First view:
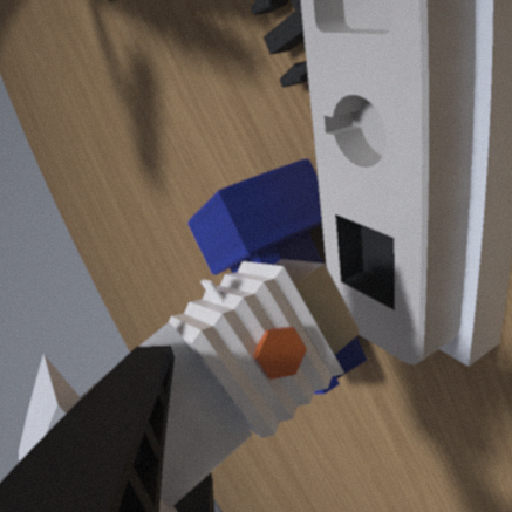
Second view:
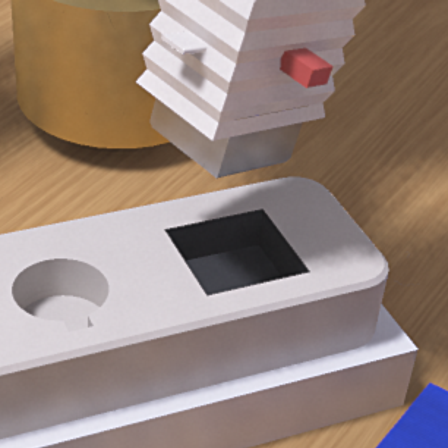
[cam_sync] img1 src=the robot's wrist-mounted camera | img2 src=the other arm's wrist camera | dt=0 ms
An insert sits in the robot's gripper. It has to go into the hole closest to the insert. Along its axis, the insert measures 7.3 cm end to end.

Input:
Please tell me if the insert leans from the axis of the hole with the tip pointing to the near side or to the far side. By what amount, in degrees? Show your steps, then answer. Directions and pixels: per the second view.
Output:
If it were straight, the insert would be seen about 58° from end-on
It's seen about 64° from end-on
Its rear end leans 64 - 58 = 6° to the far side, so its tip points to the near side
=> 6° to the near side
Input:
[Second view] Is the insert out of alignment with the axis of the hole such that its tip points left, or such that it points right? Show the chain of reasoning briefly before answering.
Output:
Tip at x=219, y=144
20 mm back along its center line: x=251, y=36
If it were straight, that would be at x=227, y=38
The difference has a component of 23.3 px right
At about 6.1 px/mm, that's 23.3 / 6.1 = 3.8 mm
Its rear end leans asin(3.8 / 20) = 11° that way, so its tip points left
=> left
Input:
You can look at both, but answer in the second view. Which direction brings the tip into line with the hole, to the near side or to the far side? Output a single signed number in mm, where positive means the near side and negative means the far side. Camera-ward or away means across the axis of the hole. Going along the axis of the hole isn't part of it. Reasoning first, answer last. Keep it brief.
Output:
The second view: tip at x=219, y=144, hole at x=236, y=250
The first view: tip at x=321, y=293, hole at x=365, y=261
Let g be the gap along the axis, d the offset away from the second view's camera, and s the offset to the right in the second view
s ≈ -4.8 mm
In the second view it looks 17.9 mm out along the axis: 0.8 g + 0.6 d + 0.01 s = 17.9
In the first view it looks 1.9 mm across the axis (down is positive): 0.9 d + 0.44 s = 1.9
Solving: g = 19.1 mm, d = 4.5 mm
=> 4.5
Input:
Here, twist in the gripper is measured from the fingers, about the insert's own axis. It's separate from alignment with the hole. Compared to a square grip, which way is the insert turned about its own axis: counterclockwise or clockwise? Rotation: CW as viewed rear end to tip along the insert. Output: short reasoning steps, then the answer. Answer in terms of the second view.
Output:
Across its tip, its midline runs from x=187, y=120 to x=251, y=170
Square in the fingers, that would run from x=204, y=120 to x=234, y=171
So it's rolled about 24° counterclockwise
=> counterclockwise
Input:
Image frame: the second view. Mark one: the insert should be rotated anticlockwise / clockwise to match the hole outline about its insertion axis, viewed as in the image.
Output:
clockwise
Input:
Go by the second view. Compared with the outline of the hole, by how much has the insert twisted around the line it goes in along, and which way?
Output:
Anticlockwise, 18°.
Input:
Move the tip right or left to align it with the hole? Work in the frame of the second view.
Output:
right
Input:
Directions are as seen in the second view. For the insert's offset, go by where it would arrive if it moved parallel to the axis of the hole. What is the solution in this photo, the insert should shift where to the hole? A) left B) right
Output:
B
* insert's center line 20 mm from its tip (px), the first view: x=252, y=348
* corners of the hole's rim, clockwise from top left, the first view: x=335, y=213, x=394, y=237, x=395, y=311, x=340, y=282
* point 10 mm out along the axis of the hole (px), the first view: x=335, y=276
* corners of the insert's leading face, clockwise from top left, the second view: x=152, y=127, x=221, y=114, x=285, y=162, x=216, y=178
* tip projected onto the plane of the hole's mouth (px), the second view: x=212, y=233
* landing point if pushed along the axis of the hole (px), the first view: x=382, y=262
